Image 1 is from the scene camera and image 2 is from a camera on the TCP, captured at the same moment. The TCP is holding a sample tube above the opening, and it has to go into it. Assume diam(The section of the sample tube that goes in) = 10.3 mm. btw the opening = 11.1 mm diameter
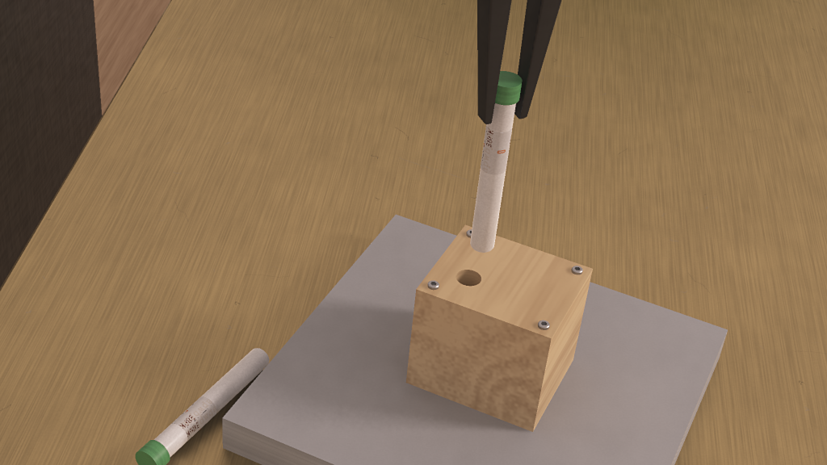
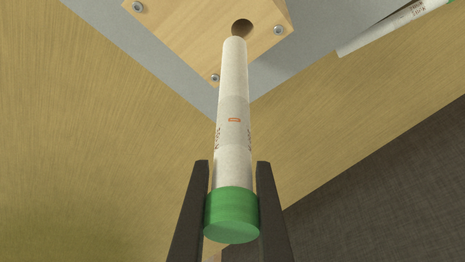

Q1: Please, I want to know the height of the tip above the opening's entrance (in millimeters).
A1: 17.6 mm
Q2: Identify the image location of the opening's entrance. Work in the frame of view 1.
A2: (468, 277)
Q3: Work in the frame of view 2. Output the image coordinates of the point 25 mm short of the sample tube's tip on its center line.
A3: (234, 80)
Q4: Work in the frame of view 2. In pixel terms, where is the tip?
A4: (234, 45)
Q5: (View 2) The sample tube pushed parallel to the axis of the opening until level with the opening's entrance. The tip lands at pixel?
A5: (235, 27)
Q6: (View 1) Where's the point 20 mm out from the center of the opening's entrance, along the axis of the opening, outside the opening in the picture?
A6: (473, 241)
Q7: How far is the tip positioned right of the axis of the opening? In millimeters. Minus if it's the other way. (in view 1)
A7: 3.7
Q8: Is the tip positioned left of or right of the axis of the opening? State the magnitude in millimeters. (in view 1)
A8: right, 3.7 mm
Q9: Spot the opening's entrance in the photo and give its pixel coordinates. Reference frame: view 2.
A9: (242, 30)
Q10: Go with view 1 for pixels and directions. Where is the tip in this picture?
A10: (481, 245)
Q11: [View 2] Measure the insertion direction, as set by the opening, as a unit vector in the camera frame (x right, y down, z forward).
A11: [0.02, -0.72, 0.69]
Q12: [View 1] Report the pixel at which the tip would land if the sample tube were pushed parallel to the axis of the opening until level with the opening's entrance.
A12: (477, 277)
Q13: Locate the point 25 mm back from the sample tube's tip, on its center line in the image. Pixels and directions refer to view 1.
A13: (488, 197)
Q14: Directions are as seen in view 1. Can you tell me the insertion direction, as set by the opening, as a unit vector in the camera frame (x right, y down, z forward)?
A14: [-0.08, 0.79, 0.60]
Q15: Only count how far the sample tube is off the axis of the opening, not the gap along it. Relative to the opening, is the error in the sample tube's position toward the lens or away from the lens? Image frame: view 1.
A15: Away from the lens
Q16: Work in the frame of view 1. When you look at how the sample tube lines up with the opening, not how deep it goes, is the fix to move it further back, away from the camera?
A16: No
